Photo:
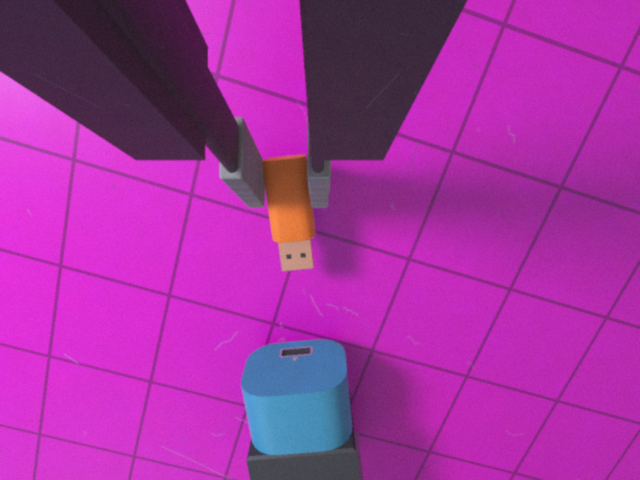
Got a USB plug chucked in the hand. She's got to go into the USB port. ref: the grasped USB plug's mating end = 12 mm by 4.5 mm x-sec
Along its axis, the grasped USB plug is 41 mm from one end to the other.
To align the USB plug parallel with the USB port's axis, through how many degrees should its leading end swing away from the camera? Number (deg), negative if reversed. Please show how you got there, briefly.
If it were straight, the USB plug would be seen about 68° from end-on
It's seen about 68° from end-on
Its tail end leans 68 - 68 = 0°
So: 0

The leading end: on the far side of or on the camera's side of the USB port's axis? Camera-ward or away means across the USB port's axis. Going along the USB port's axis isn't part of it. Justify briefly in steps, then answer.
Leading end at (298, 267), USB port at (296, 351)
Gap along the axis ≈ 40.5 mm
Pushed straight in, it lands at (310, 359)
Its miss has a component of 9.5 px towards the camera
Scale that way ≈ 1.37 px/mm
Offset = 9.5 / 1.37 = 6.9 mm
So: camera's side

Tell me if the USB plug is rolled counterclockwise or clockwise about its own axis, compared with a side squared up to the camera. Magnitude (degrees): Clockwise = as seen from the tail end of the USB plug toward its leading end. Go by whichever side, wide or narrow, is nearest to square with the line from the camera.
clockwise, 6°

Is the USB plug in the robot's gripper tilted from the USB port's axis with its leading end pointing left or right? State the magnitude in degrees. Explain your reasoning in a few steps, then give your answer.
Leading end at (298, 267)
30 mm back along its center line: (288, 190)
If it were straight, that would be at (288, 190)
The difference has a component of 0.0 px right
At about 2.82 px/mm, that's 0.0 / 2.82 = 0.0 mm
Its tail end leans asin(0.0 / 30) = 0° that way
So: 0°
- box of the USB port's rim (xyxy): [281, 347, 310, 356]
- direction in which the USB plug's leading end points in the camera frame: [0.10, 0.94, 0.32]
